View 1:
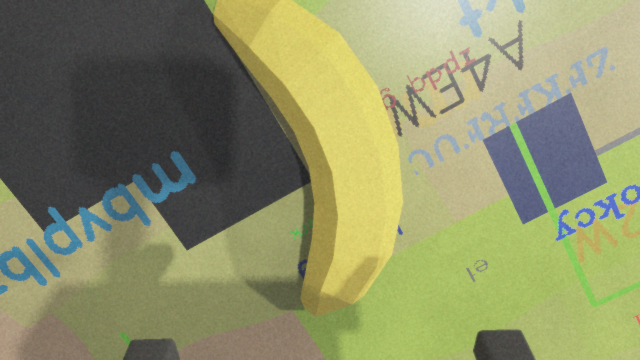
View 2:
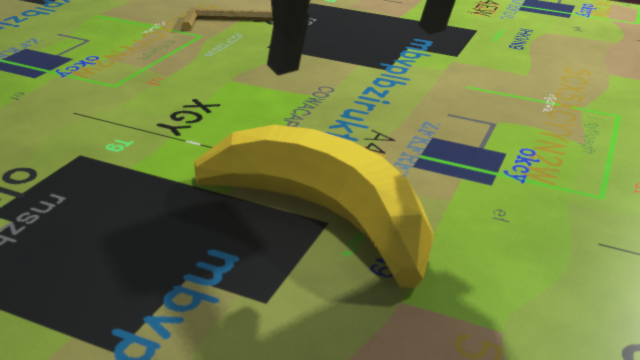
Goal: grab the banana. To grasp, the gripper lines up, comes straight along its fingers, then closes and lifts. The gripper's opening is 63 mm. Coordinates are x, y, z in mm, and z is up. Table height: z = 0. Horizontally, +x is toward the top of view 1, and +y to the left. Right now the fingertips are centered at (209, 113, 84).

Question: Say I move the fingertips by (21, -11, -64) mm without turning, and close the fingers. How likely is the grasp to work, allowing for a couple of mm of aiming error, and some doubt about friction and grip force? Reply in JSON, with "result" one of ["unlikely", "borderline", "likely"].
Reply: {"result": "borderline"}
